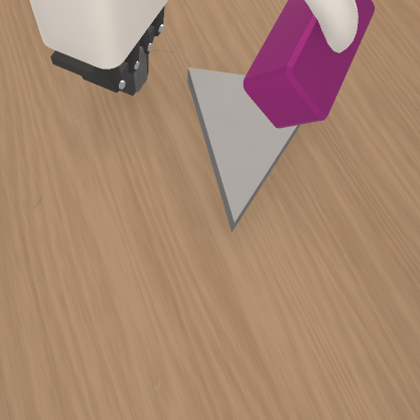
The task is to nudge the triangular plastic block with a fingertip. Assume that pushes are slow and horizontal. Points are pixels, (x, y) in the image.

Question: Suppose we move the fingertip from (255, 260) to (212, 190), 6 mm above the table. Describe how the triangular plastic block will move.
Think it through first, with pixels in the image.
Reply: In the image, it goes mostly up.
The center of mass is at (247, 126).
The push's line passes left of the center of mass.
Pushing up, left of the center of mass, turns it clockwise.
Answer: It slides, and turns clockwise by about 30° (seen from above).
